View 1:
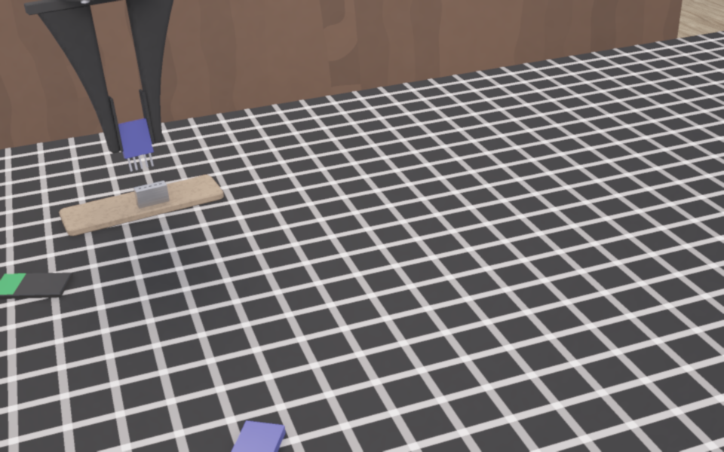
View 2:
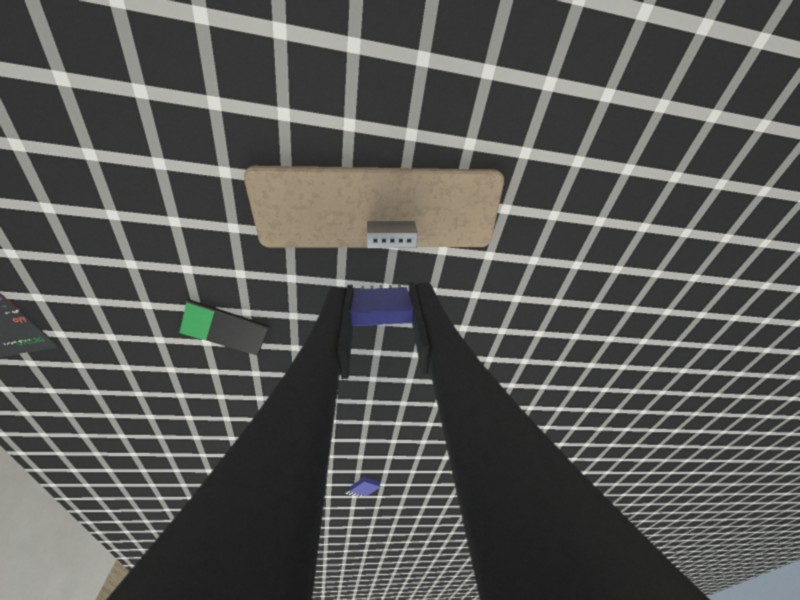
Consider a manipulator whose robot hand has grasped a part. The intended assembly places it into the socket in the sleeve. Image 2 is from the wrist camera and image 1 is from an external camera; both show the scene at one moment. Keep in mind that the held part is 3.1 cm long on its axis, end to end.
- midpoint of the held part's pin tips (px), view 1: [142, 168]
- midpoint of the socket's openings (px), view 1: [150, 185]
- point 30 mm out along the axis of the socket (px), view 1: [143, 144]
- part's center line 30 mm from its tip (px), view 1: [131, 123]
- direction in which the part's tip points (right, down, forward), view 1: [0.17, 0.95, 0.25]
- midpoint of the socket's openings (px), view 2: [392, 241]
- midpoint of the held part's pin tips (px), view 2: [381, 286]
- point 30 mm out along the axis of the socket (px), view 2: [397, 280]
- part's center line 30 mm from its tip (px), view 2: [382, 316]
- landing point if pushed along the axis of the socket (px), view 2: [380, 262]
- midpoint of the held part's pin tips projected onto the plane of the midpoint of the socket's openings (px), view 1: [146, 193]

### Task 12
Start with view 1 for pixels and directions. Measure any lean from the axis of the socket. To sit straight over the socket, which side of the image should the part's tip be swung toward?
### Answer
Left

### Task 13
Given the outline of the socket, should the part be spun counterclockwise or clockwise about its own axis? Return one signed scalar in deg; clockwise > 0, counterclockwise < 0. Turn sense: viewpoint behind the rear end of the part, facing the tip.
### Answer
2.2

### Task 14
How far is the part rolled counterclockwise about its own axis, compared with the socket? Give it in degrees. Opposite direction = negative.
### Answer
2.2

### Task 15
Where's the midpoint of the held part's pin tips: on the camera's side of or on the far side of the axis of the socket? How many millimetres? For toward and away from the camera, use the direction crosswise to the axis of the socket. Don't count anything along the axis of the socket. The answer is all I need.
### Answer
camera's side, 10.9 mm

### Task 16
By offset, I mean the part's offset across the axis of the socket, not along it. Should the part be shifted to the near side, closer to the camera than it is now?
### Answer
No

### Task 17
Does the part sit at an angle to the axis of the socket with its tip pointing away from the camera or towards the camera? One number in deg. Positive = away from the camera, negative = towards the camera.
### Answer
-15.6

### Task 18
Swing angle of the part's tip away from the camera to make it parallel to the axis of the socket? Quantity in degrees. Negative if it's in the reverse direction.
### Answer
15.6

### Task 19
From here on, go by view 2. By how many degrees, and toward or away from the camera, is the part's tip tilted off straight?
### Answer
15.9 degrees, away from the camera.

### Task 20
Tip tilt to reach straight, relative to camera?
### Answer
15.9° toward the camera.

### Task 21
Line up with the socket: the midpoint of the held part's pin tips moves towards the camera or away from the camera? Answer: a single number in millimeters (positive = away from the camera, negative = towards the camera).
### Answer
-9.7

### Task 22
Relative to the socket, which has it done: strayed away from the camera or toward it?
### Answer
away
